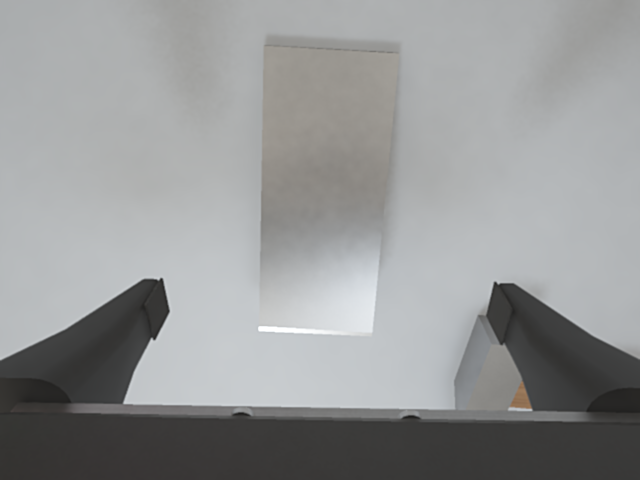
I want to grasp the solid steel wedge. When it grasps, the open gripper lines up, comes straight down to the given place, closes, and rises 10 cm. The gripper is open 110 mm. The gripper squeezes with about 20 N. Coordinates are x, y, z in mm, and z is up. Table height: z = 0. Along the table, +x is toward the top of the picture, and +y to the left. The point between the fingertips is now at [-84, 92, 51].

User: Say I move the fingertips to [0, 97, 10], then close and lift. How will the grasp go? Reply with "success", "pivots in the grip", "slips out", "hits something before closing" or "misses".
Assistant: misses

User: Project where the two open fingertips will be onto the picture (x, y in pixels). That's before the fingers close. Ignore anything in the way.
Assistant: [151, 15] and [483, 16]

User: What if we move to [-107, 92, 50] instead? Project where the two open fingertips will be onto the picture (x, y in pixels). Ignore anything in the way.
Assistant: [178, 344] and [476, 348]

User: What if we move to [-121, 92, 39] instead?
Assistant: [192, 352] and [462, 356]

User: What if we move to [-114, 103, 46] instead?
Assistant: [155, 349] and [440, 354]

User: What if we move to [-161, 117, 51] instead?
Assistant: [141, 440] and [397, 445]
